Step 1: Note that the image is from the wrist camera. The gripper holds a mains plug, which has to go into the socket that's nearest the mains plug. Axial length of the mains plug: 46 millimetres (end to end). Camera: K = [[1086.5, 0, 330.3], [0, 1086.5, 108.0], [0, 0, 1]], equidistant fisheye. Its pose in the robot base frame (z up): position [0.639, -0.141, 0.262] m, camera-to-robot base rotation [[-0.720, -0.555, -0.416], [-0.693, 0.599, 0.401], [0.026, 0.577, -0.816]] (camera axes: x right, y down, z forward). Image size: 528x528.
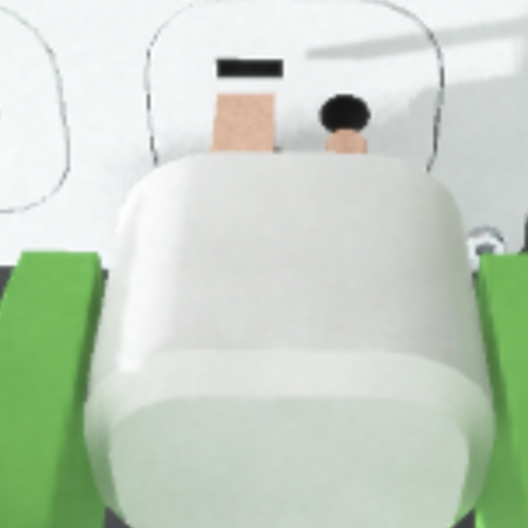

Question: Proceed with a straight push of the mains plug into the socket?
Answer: Yes. It's lined up and straight, so guide it straight in.

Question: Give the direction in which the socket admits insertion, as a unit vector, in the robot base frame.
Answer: [0.00, 0.00, -1.00]

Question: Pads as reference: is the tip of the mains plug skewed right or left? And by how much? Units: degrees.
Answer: right, 1 degree

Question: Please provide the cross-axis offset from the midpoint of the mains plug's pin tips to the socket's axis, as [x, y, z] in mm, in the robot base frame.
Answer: [-0.1, 0.0, 0.0]

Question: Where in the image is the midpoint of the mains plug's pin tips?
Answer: (293, 143)

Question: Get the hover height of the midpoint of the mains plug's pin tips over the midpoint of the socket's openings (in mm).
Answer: 6 mm

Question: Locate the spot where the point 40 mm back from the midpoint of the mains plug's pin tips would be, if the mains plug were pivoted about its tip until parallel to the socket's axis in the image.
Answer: (293, 429)

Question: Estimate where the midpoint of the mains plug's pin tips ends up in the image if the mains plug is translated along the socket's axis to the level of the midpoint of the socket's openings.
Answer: (293, 114)

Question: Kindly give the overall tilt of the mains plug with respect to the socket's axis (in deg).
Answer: 1 degree
